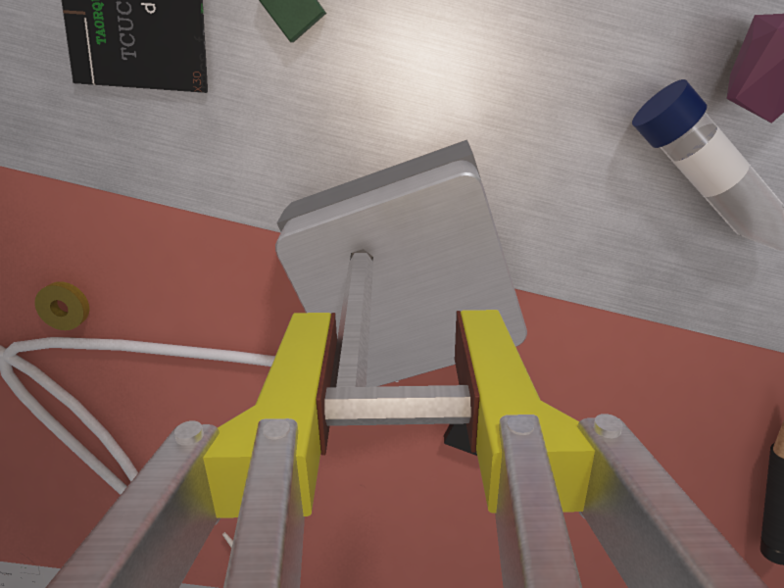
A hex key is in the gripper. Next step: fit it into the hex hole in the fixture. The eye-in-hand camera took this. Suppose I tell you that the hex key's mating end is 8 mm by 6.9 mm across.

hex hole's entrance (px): (361, 260)
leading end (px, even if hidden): (361, 261)
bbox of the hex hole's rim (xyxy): [349, 249, 373, 272]
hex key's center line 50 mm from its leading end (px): (352, 345)
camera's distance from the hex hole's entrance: 18.8 cm
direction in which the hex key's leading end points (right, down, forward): [-0.01, -0.46, 0.89]
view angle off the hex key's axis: 24.5°
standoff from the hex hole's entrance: 4 mm
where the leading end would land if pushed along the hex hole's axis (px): (361, 257)
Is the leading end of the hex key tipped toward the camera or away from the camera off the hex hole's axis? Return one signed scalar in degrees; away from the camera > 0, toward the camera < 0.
+0.8
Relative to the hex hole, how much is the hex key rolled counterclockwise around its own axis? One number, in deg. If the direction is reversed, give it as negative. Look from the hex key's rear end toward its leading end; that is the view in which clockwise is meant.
-19.4
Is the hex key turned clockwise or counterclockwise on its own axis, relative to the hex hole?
clockwise
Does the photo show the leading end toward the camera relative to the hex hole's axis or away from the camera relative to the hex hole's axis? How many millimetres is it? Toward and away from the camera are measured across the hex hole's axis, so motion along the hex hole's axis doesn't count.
toward, 1 mm
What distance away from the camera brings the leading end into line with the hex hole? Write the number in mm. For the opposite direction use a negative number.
+1
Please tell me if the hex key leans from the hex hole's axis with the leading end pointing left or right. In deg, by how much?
left, 1.4°
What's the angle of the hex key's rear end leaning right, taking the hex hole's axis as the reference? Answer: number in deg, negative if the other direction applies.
+1.4
